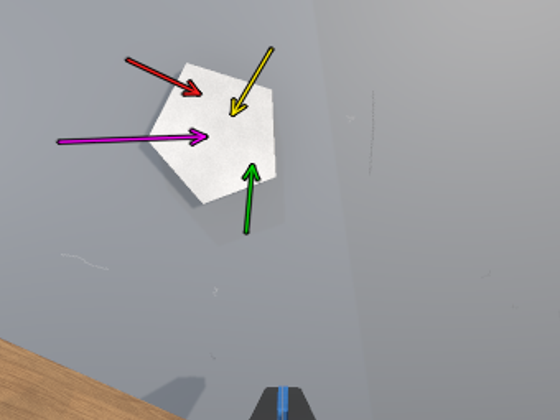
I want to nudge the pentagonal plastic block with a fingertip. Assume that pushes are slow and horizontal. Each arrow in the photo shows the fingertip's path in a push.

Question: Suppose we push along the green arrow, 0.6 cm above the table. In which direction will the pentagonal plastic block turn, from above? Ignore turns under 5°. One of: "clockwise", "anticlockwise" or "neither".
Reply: anticlockwise
